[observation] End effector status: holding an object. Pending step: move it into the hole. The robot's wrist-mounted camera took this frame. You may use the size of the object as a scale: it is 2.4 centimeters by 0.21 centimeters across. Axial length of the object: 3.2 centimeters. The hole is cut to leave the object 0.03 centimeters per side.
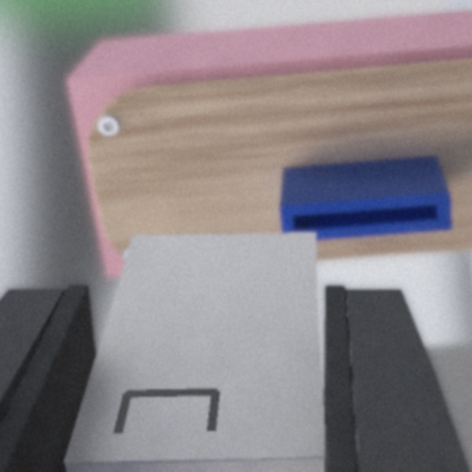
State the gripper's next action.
Tilt the object's rear end 6° to the near side, pivoting on its leading end. Roll it 5° counterclockwise, as seen from its rear end. Shift the object 21.0 mm right and 12.2 mm to the far side. Then push it straight in.
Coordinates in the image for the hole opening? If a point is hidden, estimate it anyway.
(366, 218)
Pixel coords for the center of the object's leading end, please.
(224, 239)
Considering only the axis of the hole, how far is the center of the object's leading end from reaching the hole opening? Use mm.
25.7 mm
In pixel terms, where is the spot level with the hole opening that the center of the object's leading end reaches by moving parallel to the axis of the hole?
(242, 151)
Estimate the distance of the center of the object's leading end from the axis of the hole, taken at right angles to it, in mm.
24.3 mm
